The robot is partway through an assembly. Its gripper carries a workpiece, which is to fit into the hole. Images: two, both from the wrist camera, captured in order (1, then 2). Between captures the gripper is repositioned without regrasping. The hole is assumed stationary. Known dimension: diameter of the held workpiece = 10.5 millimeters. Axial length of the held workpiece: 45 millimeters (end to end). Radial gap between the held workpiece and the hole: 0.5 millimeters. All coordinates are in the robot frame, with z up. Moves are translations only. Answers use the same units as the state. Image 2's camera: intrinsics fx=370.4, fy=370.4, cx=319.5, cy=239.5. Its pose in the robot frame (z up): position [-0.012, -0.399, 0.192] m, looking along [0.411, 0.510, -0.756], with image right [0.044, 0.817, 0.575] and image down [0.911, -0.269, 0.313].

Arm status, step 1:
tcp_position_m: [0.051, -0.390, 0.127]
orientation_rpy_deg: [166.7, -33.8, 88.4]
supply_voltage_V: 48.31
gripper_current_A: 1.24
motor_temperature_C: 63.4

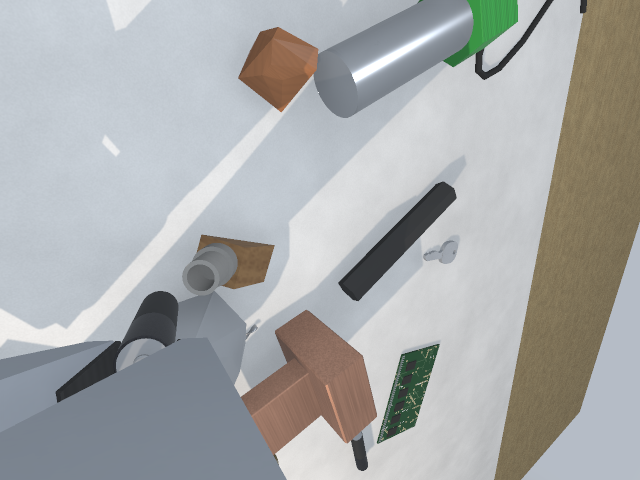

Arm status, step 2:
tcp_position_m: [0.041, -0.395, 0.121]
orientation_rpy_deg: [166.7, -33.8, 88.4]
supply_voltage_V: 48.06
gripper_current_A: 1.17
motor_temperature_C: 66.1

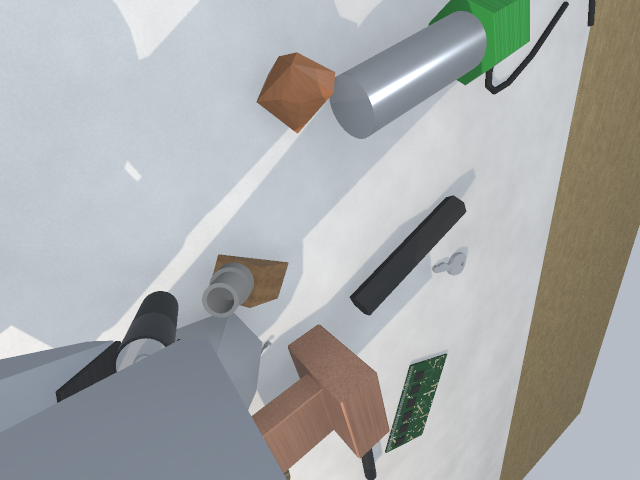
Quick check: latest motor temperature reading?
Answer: 66.1 C
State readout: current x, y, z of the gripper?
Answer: [0.041, -0.395, 0.121]
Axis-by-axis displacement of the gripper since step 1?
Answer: [-0.010, -0.005, -0.006]
